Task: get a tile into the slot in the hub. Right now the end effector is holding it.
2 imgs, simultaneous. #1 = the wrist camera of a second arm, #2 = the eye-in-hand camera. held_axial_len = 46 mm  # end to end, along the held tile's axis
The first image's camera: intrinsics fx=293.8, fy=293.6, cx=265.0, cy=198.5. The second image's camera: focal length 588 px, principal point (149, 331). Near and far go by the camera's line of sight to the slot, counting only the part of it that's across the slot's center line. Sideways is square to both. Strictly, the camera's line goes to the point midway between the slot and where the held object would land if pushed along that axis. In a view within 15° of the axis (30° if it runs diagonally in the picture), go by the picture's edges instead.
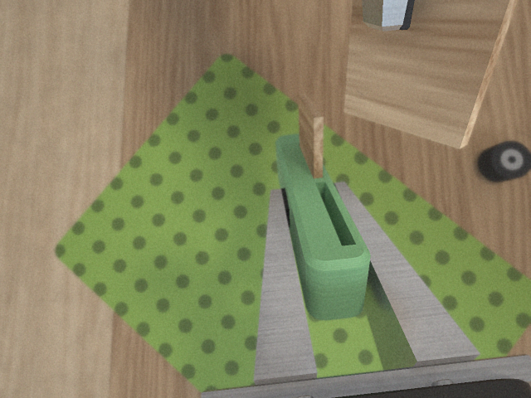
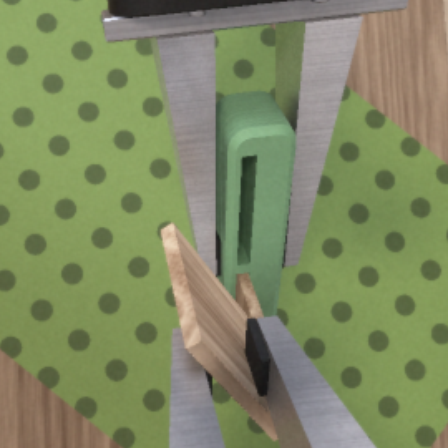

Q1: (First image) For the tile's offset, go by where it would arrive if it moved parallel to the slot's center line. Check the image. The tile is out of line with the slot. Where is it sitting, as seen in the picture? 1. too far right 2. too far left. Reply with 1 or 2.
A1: 1
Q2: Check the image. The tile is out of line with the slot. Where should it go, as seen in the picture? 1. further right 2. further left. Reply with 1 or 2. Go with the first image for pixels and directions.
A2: 2
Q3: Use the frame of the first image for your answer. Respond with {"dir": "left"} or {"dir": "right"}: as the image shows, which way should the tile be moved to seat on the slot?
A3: {"dir": "left"}
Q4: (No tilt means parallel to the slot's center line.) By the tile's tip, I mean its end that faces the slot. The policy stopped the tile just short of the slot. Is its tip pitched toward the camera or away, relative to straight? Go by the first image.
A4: Its tip is pitched away from the camera.
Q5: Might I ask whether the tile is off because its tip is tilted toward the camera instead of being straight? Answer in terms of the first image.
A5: No
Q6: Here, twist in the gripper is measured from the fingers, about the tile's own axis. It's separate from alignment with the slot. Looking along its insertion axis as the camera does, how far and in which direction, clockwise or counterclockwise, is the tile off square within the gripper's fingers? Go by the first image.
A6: It's 31° counterclockwise off square in the fingers.
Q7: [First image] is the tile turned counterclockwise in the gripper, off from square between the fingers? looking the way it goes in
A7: yes
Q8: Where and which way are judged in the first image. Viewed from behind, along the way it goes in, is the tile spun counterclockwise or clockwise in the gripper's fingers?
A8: counterclockwise
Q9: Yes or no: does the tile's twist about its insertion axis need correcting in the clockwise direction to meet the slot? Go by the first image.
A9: Yes
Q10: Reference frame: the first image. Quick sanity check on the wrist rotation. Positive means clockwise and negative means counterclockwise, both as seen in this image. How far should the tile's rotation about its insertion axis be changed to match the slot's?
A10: 31°
